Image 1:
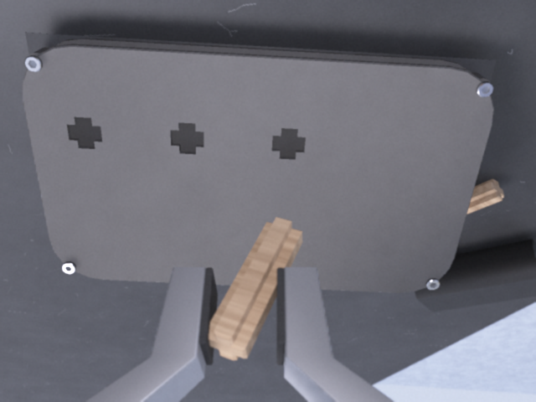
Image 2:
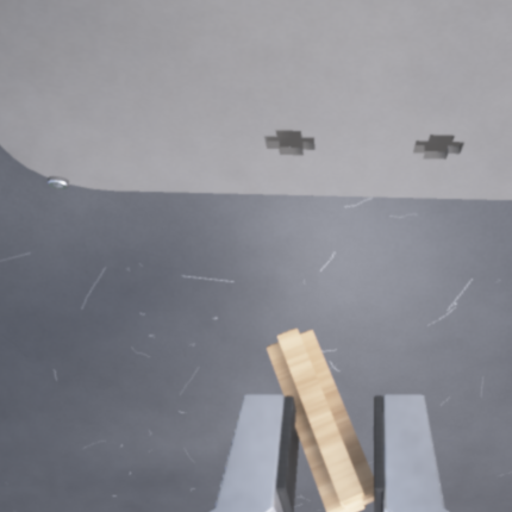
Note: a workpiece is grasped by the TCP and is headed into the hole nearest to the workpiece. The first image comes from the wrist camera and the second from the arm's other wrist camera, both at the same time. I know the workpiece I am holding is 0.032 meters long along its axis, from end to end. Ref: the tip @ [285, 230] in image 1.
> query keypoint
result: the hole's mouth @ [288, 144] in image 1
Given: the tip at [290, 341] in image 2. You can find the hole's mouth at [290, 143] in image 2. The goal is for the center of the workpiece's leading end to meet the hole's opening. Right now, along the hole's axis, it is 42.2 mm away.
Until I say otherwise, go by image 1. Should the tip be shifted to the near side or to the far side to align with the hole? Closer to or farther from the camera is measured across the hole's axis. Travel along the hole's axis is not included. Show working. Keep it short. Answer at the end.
Image 1: tip at [285, 230], hole at [288, 144]
Image 2: tip at [290, 341], hole at [290, 143]
Let g be the gap along the axis, d the offset away from image 1's camera, and s the offset to the right in image 1
s ≈ -2.1 mm
In image 1 it looks 19.9 mm out along the axis: 0.38 g + 0.92 d + 0.02 s = 19.9
In image 2 it looks 34.8 mm out along the axis: 0.88 g - 0.47 d + 0.1 s = 34.8
Solving: g = 42.1 mm, d = 4.3 mm
Answer: near side
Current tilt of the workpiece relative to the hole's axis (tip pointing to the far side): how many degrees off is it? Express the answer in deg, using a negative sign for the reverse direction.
-15
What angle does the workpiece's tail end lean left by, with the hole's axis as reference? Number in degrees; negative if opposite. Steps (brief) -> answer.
Tip at [285, 230]
30 mm back along its center line: [229, 339]
If it were straight, that would be at [289, 320]
The difference has a component of 63.7 px left
At about 5.35 px/mm, that's 63.7 / 5.35 = 11.9 mm
Its tail end leans asin(11.9 / 30) = 23° that way, so its tip points right
Answer: 23
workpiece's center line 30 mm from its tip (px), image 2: [350, 495]
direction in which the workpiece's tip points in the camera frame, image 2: [-0.38, -0.79, 0.47]
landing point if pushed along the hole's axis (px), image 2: [296, 132]
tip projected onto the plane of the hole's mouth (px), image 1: [282, 156]
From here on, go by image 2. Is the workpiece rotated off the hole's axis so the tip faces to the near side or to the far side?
far side
